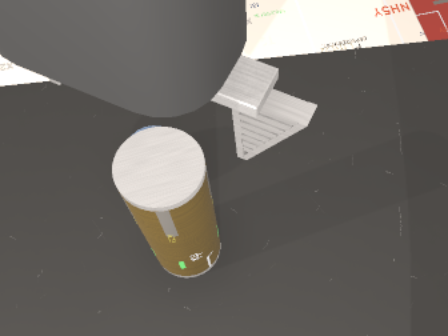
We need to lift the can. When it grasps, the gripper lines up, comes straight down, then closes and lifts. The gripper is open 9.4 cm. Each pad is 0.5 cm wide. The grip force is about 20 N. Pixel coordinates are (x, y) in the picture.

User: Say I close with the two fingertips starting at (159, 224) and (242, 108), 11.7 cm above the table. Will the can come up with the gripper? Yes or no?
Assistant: No
